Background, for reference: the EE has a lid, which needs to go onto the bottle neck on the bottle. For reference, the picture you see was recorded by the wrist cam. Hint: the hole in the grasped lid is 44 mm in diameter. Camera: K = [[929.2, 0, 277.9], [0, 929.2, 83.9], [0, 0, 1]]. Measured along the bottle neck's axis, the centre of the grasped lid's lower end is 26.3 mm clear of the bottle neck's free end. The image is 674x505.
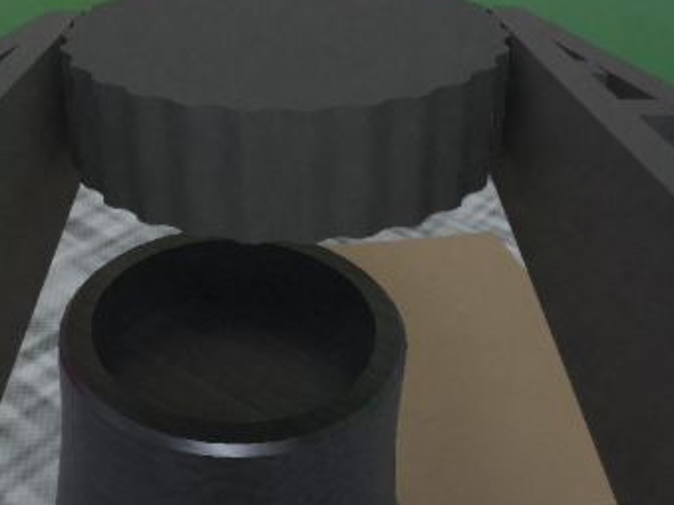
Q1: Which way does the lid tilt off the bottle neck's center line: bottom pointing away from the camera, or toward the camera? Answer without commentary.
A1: toward

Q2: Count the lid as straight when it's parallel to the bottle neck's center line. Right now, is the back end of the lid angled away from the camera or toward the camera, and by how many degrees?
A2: Away from the camera, 2.4 degrees

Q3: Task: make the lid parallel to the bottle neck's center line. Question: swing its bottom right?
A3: no

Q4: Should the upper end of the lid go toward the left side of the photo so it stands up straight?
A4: No
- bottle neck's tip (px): (235, 318)
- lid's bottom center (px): (285, 134)
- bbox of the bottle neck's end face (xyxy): [66, 228, 399, 444]
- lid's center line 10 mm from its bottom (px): (285, 52)
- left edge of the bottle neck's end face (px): (69, 309)
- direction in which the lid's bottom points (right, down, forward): [0.01, 0.93, 0.36]
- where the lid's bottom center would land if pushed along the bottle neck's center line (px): (273, 321)
